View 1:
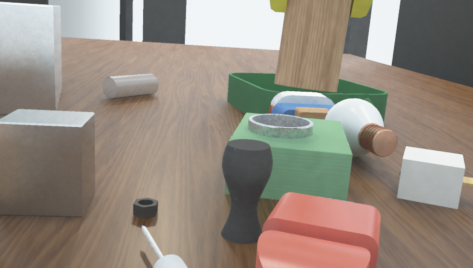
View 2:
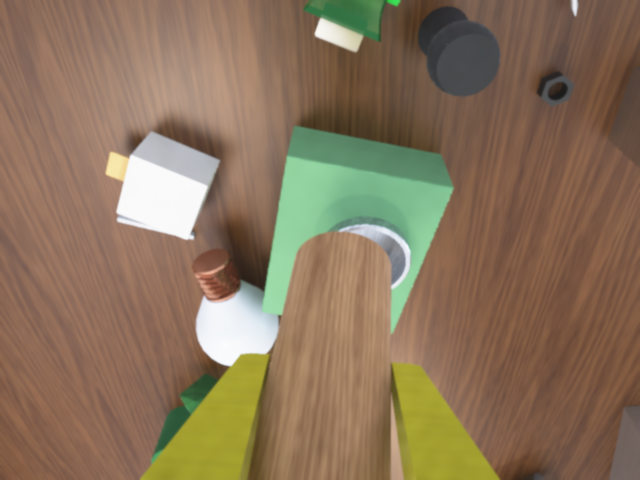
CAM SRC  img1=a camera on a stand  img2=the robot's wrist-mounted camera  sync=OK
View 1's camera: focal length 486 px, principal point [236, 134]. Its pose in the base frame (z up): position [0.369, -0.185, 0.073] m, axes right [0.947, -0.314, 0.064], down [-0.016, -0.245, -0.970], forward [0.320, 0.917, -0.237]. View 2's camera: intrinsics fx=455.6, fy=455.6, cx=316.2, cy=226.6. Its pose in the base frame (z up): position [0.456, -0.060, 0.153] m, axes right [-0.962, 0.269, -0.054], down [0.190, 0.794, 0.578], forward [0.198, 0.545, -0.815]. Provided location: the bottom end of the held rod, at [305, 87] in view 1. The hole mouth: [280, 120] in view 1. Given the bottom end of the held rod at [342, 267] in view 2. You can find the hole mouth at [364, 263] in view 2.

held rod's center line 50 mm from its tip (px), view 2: [325, 416]

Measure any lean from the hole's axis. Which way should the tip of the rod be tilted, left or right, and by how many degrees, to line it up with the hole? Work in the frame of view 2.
Left, 4 degrees

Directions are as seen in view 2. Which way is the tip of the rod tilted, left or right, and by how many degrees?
Right, 4 degrees
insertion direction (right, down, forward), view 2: [0.05, -0.58, 0.81]

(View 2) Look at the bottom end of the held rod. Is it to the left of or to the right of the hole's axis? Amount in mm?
left, 7.5 mm

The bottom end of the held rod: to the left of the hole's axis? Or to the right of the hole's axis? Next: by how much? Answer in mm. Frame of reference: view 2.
left, 7.5 mm
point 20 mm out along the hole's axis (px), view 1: [284, 83]
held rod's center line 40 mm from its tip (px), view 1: [317, 6]
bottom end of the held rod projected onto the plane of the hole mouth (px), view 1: [301, 127]
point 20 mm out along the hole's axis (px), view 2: [365, 300]
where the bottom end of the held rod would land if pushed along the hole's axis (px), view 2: [342, 230]

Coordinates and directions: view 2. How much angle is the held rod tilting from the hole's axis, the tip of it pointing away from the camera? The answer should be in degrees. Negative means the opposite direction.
-5

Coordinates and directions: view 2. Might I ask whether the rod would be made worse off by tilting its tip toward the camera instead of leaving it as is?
Yes
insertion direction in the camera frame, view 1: [-0.06, 0.97, 0.24]

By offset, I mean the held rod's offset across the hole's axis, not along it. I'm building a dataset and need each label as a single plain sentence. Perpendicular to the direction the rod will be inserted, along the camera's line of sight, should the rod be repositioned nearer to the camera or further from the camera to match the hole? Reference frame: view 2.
It should be repositioned further from the camera.

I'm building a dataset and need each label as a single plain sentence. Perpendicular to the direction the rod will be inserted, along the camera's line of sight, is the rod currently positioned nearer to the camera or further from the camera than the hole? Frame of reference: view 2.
It is positioned nearer to the camera.
